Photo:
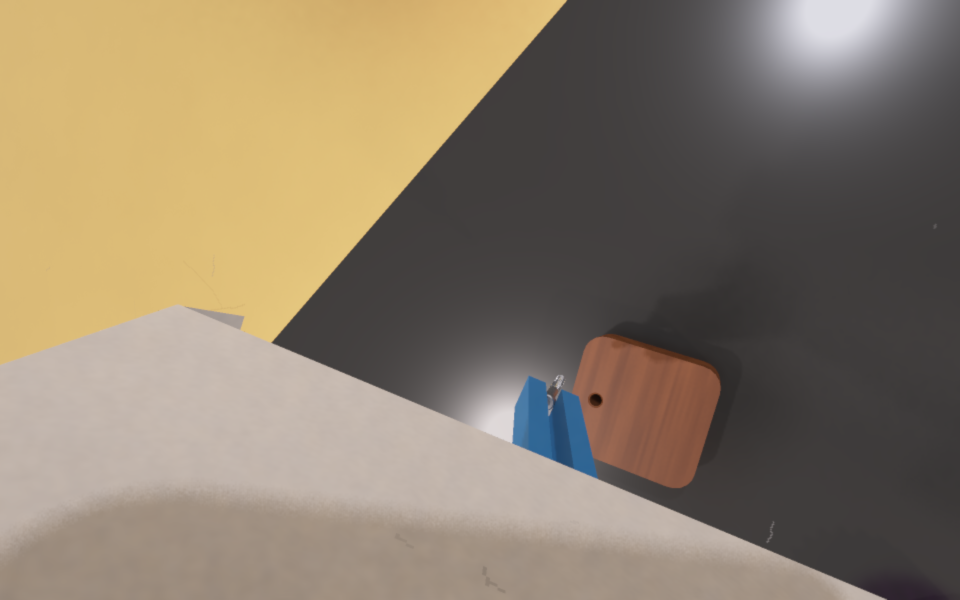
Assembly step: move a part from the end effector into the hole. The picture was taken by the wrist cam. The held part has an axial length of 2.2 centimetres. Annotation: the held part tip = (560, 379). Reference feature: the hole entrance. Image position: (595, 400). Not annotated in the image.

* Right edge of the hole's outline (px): (601, 400)
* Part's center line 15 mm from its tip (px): (551, 394)
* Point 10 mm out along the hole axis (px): (589, 405)
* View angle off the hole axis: 15°
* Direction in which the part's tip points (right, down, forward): [0.31, -0.15, 0.94]
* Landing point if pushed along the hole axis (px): (581, 368)
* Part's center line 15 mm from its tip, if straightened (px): (547, 386)
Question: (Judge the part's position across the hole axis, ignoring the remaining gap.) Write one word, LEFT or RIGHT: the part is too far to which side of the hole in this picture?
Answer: LEFT
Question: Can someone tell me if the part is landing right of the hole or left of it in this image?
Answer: It's landing left of it.
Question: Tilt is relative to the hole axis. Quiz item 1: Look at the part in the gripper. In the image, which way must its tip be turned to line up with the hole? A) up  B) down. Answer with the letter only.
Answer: B
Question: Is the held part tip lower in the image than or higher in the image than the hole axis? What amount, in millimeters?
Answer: Higher, 11.2 mm
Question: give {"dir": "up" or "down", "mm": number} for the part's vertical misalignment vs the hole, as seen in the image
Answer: {"dir": "up", "mm": 11.2}
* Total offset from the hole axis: 12.3 mm
